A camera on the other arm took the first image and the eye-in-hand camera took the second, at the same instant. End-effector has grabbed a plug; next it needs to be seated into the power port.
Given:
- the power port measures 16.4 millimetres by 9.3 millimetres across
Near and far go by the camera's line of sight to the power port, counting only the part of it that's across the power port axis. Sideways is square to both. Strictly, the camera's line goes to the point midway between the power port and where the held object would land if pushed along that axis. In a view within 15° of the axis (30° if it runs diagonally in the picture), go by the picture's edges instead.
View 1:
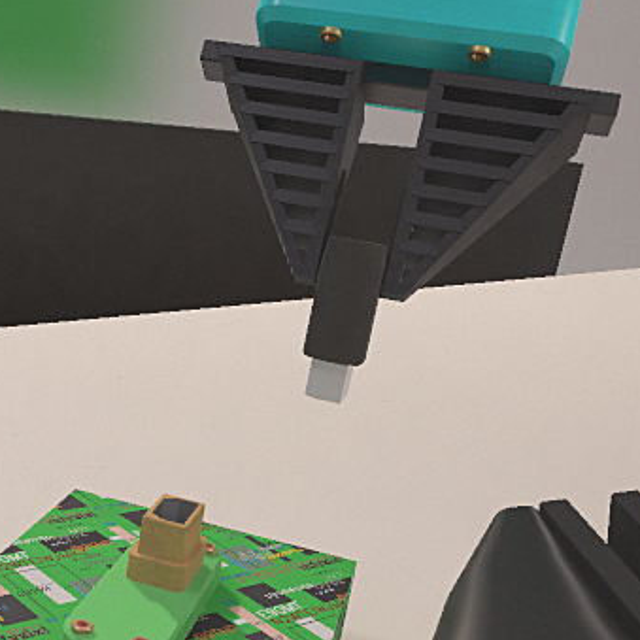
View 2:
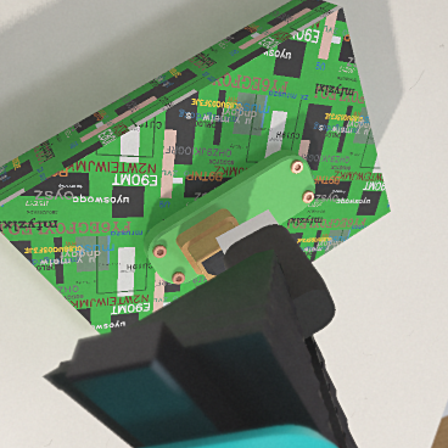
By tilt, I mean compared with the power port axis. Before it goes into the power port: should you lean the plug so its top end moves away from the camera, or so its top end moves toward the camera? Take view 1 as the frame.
toward

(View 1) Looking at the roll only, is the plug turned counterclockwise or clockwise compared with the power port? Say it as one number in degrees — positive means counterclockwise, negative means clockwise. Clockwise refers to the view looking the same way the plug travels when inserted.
0

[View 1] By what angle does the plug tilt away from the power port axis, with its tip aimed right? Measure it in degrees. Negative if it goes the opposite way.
-1

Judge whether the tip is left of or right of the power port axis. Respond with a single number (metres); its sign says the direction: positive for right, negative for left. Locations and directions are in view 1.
0.032

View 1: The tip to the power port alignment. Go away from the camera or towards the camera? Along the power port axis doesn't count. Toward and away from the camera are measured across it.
Away
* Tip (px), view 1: [325, 395]
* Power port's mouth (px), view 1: [174, 509]
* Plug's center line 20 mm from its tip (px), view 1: [343, 313]
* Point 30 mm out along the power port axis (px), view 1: [192, 400]
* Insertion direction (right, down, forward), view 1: [-0.13, 0.95, 0.28]
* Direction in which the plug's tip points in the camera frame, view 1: [-0.17, 0.97, 0.18]
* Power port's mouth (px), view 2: [225, 259]
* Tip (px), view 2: [247, 235]
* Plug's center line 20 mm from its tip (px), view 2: [273, 276]
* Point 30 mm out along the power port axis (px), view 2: [260, 304]
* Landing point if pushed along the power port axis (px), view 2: [197, 177]
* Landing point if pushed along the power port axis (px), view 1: [295, 548]
